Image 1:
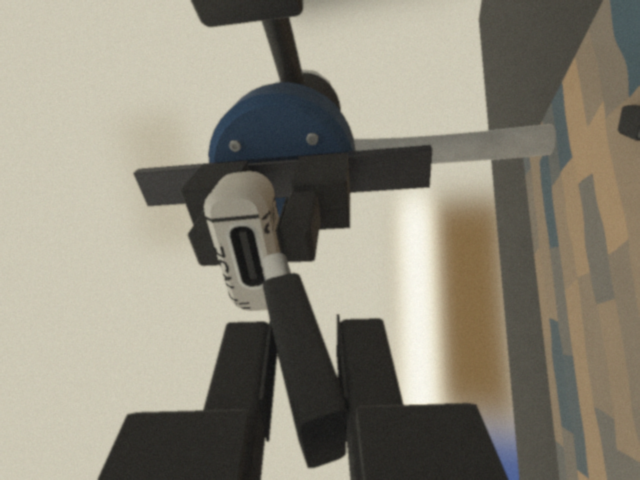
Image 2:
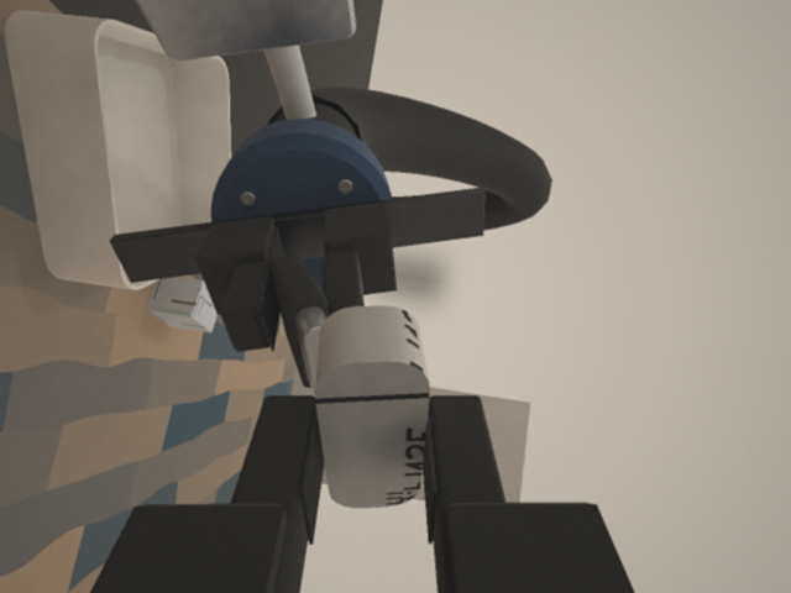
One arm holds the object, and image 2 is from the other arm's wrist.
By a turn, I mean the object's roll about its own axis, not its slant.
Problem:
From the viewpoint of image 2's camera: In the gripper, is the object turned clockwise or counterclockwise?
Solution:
Clockwise

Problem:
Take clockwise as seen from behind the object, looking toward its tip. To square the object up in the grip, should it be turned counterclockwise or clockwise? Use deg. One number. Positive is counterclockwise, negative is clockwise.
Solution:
-2

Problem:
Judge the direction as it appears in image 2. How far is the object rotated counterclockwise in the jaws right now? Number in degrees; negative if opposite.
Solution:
-2

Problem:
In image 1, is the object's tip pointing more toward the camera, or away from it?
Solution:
Away

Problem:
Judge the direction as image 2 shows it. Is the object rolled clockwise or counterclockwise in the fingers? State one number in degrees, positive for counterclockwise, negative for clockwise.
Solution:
-2
